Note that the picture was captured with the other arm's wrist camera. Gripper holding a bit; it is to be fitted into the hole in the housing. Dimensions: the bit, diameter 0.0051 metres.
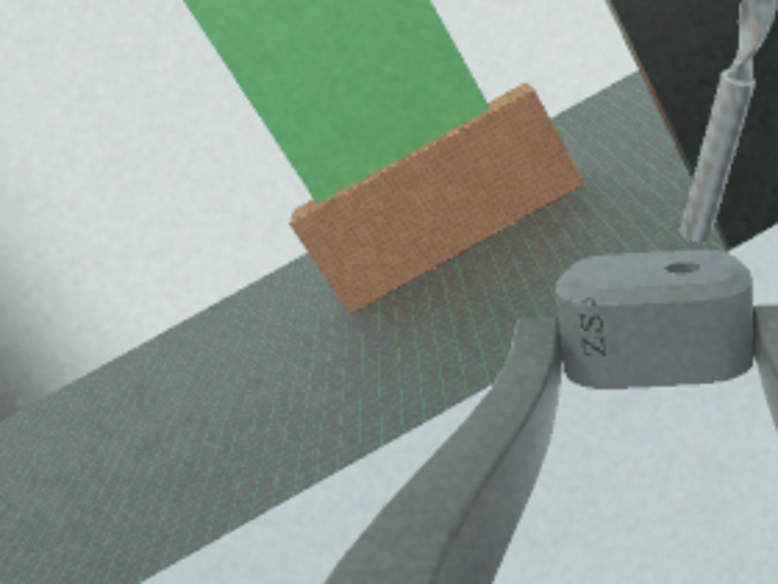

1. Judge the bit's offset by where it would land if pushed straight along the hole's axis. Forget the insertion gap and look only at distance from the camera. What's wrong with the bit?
Too close to the camera.
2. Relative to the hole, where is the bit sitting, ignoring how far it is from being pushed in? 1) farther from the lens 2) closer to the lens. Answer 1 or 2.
2
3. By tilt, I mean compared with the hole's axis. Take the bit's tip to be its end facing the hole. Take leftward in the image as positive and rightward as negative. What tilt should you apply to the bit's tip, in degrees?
-16°
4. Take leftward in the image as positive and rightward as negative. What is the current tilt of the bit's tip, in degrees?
16°
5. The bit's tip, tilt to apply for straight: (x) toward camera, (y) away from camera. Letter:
x
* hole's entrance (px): [682, 267]
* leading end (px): [694, 236]
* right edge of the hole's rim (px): [699, 267]
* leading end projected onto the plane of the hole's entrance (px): [695, 275]
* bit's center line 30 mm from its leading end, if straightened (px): [686, 42]
